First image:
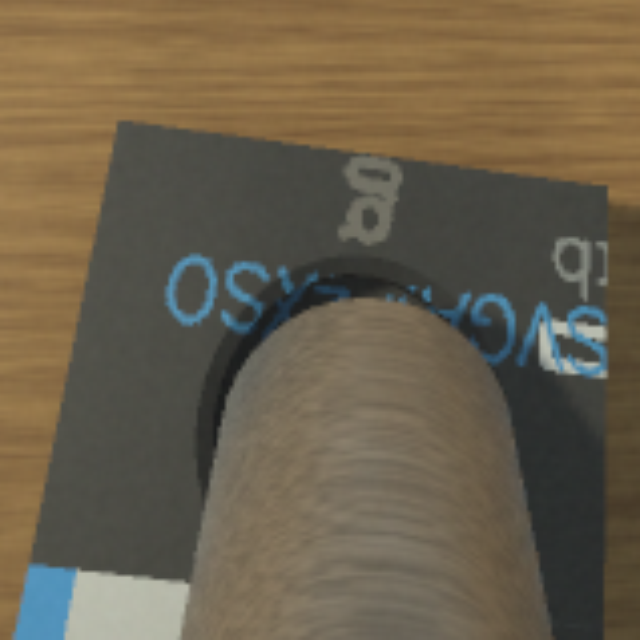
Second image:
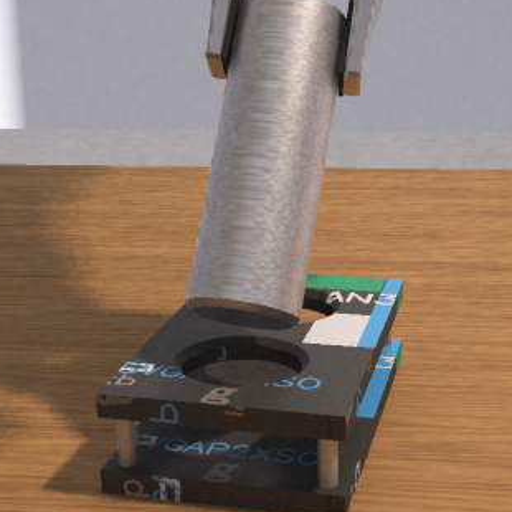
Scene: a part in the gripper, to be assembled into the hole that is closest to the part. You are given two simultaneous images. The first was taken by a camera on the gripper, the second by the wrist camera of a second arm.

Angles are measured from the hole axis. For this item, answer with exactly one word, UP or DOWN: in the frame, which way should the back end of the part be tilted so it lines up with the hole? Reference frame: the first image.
UP
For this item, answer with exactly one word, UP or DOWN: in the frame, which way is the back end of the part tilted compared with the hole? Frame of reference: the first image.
DOWN
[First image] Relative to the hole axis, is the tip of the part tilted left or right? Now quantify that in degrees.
6° right
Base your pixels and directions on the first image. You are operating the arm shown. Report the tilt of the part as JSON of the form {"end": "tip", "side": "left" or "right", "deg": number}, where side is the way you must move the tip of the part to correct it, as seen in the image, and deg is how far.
{"end": "tip", "side": "left", "deg": 6}
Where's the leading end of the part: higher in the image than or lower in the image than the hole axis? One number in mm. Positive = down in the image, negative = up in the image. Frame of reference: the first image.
0
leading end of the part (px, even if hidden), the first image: [366, 433]
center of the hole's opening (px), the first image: [354, 429]
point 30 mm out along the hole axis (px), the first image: [390, 440]
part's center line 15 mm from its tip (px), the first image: [366, 528]
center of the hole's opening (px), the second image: [241, 359]
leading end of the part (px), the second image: [241, 318]
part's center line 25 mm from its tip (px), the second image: [256, 230]
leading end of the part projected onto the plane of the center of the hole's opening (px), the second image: [242, 359]
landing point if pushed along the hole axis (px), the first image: [353, 429]
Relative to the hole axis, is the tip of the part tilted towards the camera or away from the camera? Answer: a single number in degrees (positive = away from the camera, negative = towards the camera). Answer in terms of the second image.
-29
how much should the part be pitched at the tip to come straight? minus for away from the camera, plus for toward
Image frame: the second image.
-29°
